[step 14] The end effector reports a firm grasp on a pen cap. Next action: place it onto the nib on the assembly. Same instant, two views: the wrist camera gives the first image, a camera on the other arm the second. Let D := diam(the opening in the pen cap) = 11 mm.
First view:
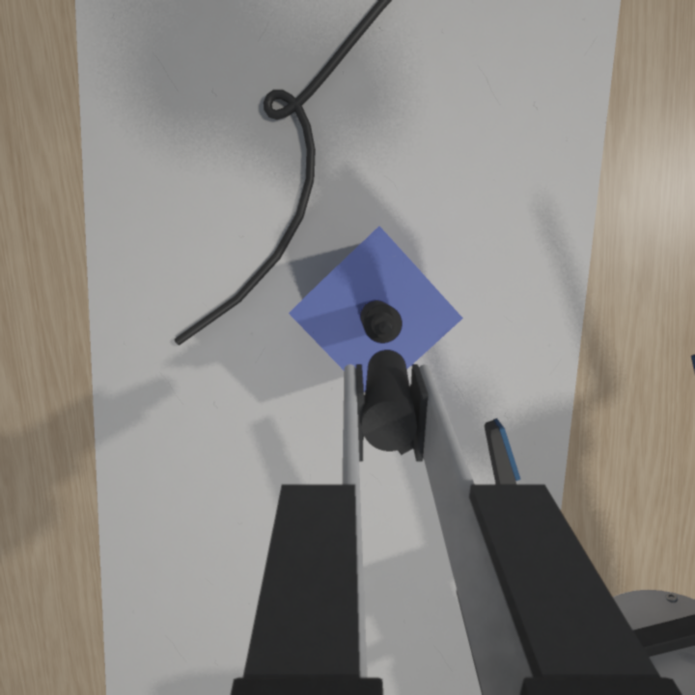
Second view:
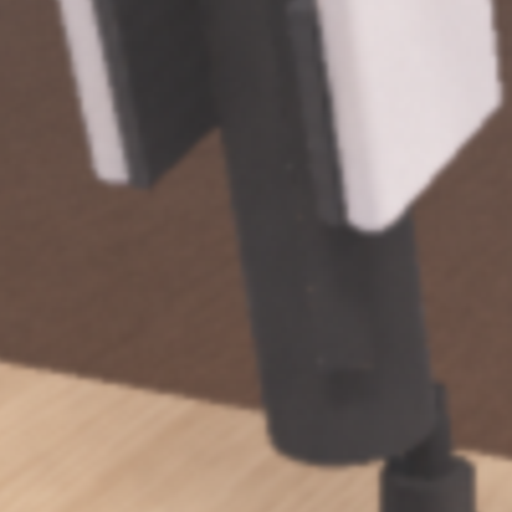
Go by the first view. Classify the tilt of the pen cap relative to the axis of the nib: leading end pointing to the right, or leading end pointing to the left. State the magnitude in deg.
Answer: 4° right
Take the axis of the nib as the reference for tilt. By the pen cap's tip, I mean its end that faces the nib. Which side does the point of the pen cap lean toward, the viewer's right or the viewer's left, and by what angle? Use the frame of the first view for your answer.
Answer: The viewer's right, 4°
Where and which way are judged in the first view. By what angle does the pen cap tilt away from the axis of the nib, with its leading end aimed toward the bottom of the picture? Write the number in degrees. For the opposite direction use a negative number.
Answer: -7
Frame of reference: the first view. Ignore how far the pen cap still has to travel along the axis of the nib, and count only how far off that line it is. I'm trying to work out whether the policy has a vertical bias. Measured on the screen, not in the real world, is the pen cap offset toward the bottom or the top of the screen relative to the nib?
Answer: Bottom
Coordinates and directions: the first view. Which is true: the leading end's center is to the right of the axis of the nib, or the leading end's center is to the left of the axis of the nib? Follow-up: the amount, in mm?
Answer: 0.1 mm left
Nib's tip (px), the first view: (387, 329)
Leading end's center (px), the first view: (386, 367)
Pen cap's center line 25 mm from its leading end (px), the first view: (387, 392)
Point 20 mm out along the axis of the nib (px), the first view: (392, 336)
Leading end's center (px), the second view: (353, 428)
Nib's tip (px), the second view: (429, 386)
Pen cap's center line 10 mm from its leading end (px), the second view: (338, 324)
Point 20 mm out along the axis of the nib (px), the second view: (433, 177)
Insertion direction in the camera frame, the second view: [-0.06, 0.92, 0.38]
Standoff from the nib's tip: 1.1 mm
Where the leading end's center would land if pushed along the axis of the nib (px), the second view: (353, 440)
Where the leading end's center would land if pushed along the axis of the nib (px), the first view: (386, 367)
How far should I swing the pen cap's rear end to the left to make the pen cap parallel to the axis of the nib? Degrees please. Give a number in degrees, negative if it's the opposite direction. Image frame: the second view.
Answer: -7
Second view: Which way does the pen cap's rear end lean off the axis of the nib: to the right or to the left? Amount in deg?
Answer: 7° left
